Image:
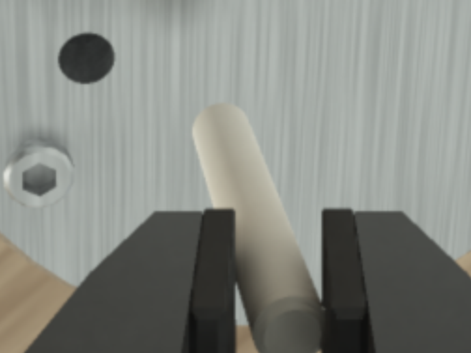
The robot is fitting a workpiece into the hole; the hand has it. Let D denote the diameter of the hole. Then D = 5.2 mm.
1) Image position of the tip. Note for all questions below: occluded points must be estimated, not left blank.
(220, 126)

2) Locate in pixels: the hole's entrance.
(86, 58)

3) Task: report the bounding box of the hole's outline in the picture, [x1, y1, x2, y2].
[58, 32, 114, 83]

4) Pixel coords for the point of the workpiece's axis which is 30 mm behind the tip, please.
(284, 312)

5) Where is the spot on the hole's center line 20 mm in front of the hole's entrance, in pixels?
(107, 168)

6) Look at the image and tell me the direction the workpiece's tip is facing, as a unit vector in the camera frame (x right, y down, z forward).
[-0.18, -0.24, 0.95]

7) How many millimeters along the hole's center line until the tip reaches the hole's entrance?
14 mm

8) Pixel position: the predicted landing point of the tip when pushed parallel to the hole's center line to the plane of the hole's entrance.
(194, 55)

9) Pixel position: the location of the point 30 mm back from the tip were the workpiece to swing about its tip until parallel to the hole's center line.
(300, 352)

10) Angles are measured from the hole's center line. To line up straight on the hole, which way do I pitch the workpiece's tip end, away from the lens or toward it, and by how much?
Toward the lens, 6.1°

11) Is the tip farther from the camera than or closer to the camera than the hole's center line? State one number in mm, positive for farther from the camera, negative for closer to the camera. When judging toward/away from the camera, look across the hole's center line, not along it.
3

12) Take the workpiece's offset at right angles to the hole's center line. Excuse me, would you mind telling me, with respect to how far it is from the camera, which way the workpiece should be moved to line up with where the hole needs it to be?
Nearer the camera

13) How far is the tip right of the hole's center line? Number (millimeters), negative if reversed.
10

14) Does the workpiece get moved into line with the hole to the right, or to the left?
left
